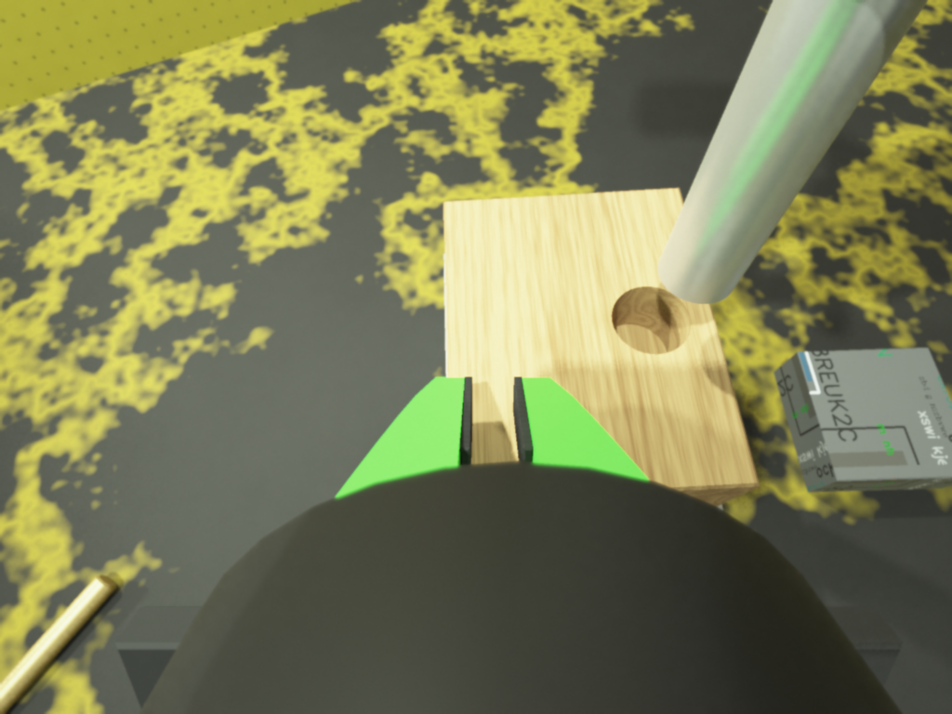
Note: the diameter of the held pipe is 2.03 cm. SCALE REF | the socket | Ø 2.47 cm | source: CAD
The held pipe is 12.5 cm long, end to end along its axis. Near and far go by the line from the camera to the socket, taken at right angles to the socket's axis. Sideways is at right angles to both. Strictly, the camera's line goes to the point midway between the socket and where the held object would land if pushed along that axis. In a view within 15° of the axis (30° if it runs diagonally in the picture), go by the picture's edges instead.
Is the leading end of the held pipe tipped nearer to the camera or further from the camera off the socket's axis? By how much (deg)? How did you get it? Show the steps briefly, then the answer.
Leading end at (696, 273)
50 mm back along its center line: (791, 100)
If it were straight, that would be at (789, 114)
The difference has a component of 15.4 px further from the camera
At about 3.79 px/mm, that's 15.4 / 3.79 = 4.1 mm
Its top leans asin(4.1 / 50) = 5° that way, so its leading end points nearer to the camera
=> Nearer, 5°

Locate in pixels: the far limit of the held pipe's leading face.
(709, 248)

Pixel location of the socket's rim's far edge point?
(667, 290)

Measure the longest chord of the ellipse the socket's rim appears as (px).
81 px

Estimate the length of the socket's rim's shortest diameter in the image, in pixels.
66 px

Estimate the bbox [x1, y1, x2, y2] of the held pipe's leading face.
[657, 244, 735, 304]

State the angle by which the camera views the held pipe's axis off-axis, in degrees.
44°

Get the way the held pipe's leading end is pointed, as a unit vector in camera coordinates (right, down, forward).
[0.00, 0.49, 0.87]

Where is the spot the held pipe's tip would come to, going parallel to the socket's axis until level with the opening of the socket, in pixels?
(666, 323)
